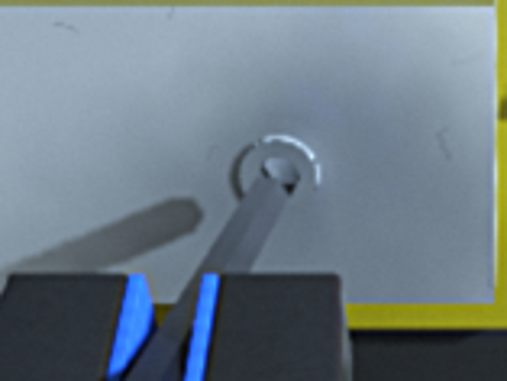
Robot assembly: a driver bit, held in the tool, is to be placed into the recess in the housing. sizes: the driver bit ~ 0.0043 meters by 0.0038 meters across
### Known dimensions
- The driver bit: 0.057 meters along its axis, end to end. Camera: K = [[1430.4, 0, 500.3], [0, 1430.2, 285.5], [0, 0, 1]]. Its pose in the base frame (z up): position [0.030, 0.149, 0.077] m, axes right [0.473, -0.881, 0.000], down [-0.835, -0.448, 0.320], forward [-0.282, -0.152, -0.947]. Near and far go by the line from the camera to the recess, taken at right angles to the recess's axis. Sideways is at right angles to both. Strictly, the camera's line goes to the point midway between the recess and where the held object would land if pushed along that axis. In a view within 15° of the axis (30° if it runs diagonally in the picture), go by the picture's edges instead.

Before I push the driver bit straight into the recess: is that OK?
Yes. It's lined up and straight, so slide it straight in.
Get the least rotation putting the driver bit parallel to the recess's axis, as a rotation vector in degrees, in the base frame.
[0, 0, 0]
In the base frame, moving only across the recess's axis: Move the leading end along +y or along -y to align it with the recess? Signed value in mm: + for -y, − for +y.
-0.1
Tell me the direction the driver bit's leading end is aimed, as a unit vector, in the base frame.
[0.00, 0.00, -1.00]
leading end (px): x=268, y=196
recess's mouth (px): x=278, y=177
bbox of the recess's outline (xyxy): [256, 157, 299, 196]
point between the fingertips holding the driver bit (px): x=185, y=320
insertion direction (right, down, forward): [0.00, -0.32, 0.95]
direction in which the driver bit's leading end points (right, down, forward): [0.00, -0.32, 0.95]
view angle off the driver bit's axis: 17.6°
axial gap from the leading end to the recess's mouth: 7.8 mm
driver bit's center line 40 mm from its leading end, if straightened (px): x=182, y=340
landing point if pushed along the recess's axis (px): x=279, y=176
